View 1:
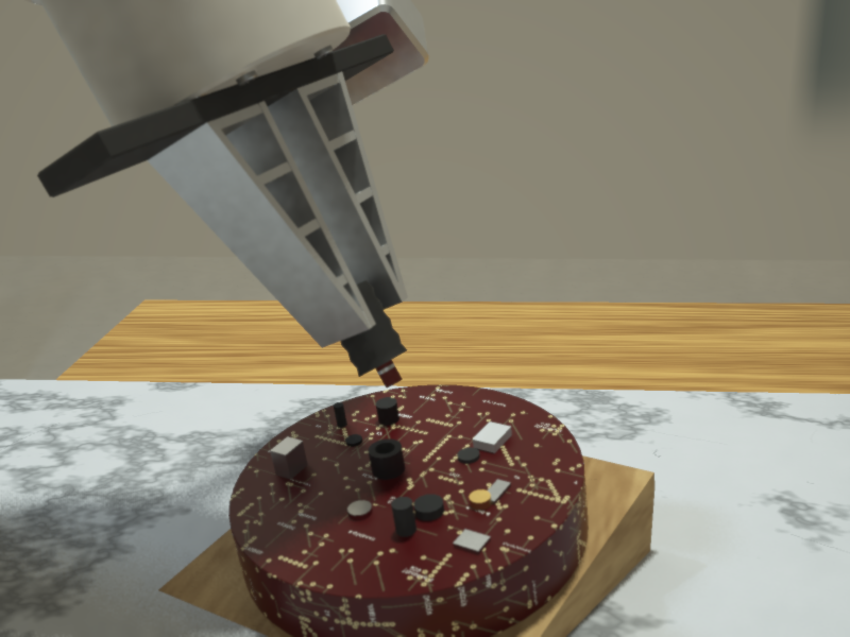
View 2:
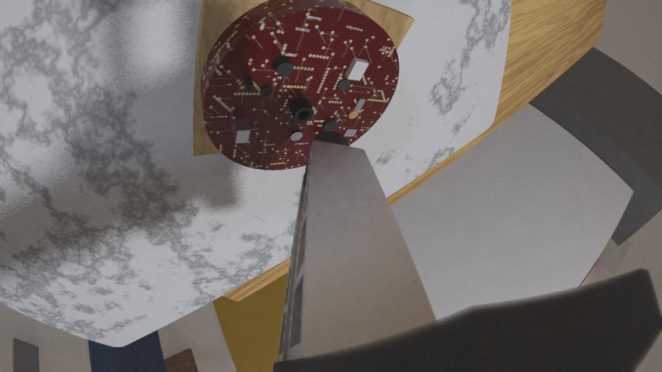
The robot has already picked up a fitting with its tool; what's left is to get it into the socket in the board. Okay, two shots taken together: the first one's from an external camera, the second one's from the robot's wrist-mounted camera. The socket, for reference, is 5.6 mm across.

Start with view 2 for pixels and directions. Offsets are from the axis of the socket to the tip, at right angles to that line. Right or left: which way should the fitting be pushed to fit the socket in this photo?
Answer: It should be pushed to the left.
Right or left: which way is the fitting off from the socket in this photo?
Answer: It's off to the right.
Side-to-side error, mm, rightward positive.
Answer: 5 mm
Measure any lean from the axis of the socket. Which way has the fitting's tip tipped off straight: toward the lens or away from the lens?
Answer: Away from the lens, by 27°.
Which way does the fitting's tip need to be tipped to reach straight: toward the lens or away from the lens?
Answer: Toward the lens, by 27°.
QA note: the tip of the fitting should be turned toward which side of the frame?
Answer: Left
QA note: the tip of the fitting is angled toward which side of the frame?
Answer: Right
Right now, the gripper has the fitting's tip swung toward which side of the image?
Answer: Right
